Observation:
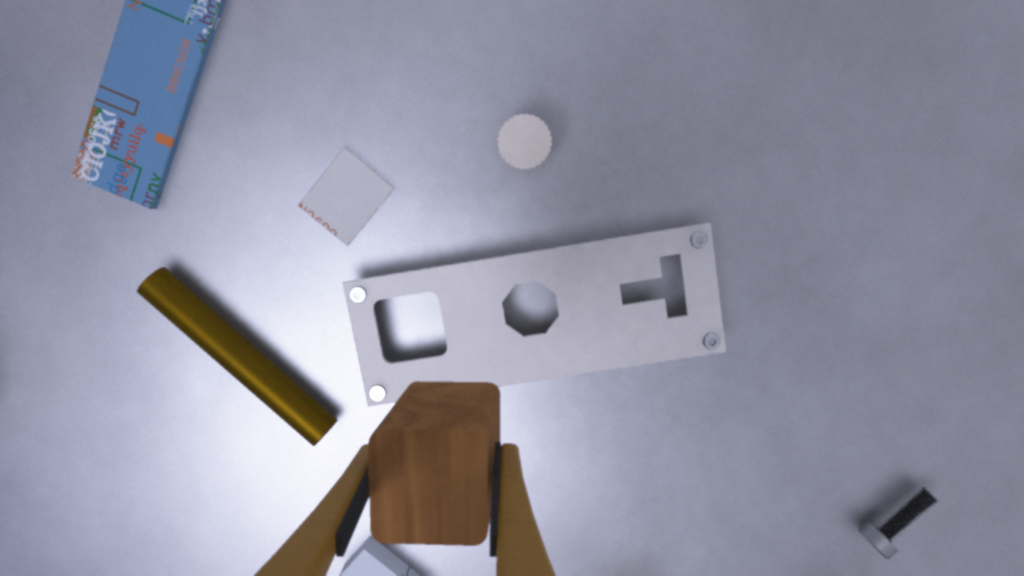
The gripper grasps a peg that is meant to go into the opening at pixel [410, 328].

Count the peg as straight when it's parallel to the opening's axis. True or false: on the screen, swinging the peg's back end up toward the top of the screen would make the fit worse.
True
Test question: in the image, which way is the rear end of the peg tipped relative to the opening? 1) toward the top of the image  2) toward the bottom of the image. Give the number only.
1
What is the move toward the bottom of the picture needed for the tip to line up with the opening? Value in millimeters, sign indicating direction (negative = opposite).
-7.4
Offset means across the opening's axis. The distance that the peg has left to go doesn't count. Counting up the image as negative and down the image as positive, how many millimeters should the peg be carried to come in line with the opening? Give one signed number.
-7.4 mm
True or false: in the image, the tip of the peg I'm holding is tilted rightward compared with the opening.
True
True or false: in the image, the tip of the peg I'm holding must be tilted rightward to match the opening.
False
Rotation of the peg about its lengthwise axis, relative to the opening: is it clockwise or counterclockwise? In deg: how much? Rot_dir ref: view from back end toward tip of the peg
9° clockwise
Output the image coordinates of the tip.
(453, 427)
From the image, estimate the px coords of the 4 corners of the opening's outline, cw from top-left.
(371, 301), (436, 290), (448, 355), (383, 365)
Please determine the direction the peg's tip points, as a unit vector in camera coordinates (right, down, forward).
[0.05, -0.12, 0.99]
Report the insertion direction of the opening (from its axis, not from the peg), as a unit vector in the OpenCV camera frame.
[0.02, -0.15, 0.99]
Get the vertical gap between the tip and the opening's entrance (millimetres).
89.7
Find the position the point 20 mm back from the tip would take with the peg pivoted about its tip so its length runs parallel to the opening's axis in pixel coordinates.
(445, 457)
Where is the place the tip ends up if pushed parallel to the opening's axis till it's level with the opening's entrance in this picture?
(476, 347)
